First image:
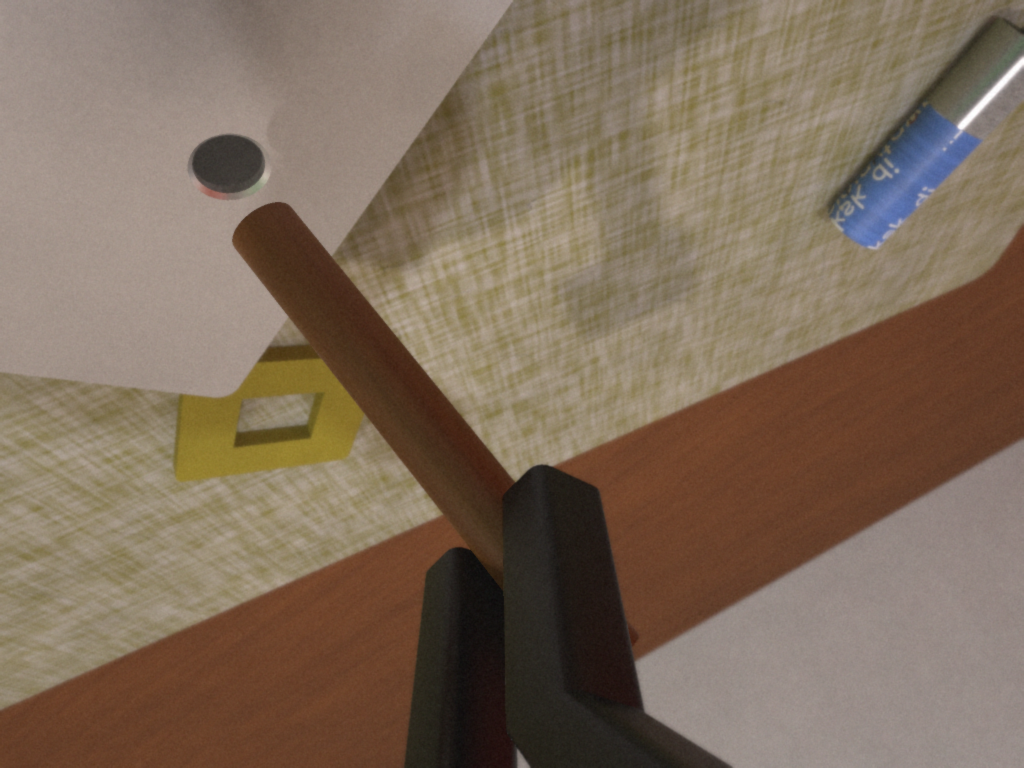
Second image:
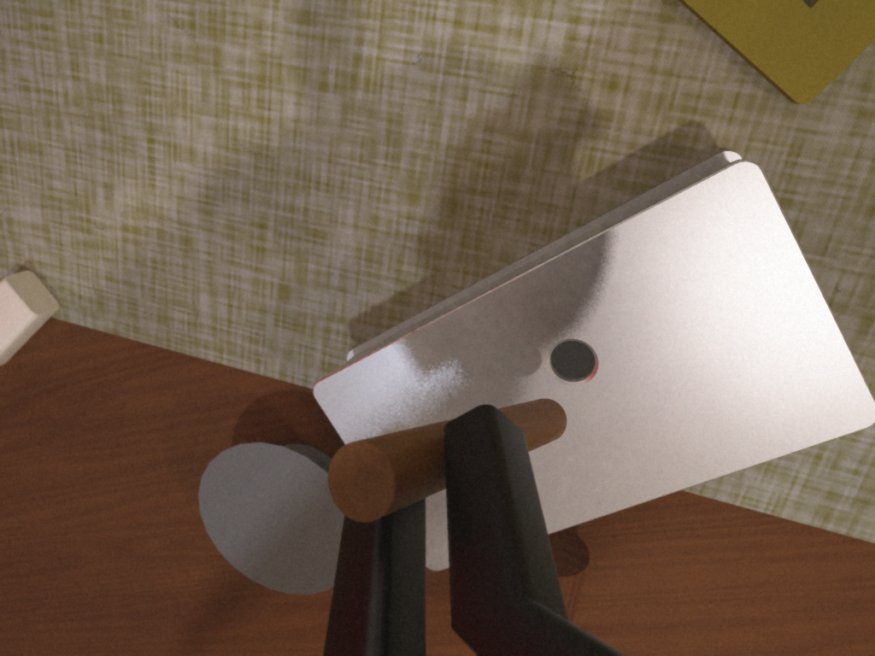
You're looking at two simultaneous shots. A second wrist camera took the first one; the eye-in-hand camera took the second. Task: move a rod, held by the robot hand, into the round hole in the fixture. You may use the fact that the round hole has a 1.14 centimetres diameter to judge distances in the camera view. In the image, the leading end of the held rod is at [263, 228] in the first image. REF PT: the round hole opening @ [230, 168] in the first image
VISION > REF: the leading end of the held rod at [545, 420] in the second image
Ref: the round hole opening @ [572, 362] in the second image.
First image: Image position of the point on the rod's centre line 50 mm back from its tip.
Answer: [484, 504]
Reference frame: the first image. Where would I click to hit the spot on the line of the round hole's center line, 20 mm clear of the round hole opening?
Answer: [256, 251]
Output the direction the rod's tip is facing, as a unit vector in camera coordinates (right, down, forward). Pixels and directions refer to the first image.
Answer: [-0.63, -0.75, 0.19]
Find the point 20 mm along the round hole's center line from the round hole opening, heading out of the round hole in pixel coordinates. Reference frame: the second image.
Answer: [565, 396]
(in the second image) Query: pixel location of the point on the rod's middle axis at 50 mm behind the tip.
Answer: [448, 452]
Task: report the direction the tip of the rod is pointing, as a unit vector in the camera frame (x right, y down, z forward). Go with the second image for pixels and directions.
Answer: [0.45, 0.03, 0.89]
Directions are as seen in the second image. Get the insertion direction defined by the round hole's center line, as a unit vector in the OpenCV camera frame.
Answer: [0.27, -0.33, 0.91]
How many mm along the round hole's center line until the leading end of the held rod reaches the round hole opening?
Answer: 22 mm
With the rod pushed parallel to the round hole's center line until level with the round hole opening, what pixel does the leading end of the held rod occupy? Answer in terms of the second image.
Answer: [555, 380]
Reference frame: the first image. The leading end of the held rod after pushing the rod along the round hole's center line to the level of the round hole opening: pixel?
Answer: [232, 133]
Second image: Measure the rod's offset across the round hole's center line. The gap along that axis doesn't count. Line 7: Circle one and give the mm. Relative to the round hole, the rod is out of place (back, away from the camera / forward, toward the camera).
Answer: Back, away from the camera, 6 mm
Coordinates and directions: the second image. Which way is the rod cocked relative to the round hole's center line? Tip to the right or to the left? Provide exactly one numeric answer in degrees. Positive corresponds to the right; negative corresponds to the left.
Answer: 15
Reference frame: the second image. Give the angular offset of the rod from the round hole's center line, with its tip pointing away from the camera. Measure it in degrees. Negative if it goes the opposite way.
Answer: 18
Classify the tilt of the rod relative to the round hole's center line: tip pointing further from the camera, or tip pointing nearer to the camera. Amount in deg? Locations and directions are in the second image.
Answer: Further, 18 degrees
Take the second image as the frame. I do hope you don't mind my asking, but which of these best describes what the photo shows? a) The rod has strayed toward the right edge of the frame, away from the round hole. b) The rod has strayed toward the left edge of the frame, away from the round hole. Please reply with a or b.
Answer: b
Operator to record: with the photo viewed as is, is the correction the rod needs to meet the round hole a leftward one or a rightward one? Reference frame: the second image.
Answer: Rightward
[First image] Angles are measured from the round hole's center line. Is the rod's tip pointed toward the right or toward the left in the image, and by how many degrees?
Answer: Toward the left, 18°
